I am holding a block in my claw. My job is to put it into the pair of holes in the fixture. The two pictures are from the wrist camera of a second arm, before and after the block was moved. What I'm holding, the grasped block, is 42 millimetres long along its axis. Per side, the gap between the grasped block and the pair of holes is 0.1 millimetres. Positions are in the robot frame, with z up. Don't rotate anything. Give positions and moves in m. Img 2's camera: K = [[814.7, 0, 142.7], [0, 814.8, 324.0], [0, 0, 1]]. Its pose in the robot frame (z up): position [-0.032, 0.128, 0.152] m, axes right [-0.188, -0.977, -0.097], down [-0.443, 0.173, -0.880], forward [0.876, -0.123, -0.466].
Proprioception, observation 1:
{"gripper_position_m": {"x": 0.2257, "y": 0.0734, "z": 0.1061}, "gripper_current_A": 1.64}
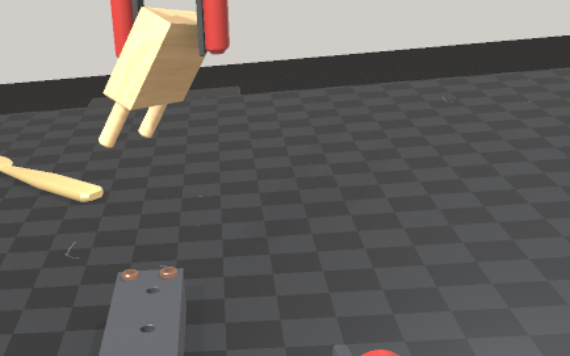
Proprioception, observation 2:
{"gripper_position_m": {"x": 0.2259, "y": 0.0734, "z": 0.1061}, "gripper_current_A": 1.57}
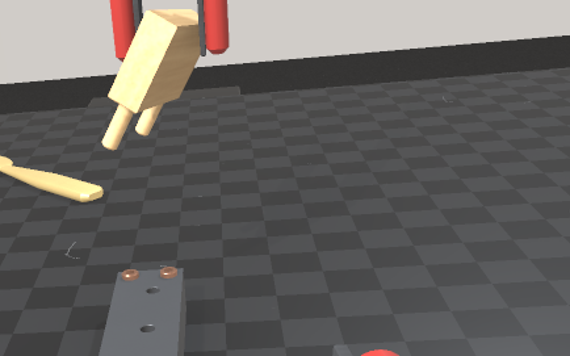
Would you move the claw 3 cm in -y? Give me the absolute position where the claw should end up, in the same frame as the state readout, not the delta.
{"x": 0.2259, "y": 0.0434, "z": 0.1061}
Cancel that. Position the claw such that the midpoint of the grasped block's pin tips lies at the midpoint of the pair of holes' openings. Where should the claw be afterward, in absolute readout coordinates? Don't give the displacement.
{"x": 0.2261, "y": 0.0710, "z": 0.0432}
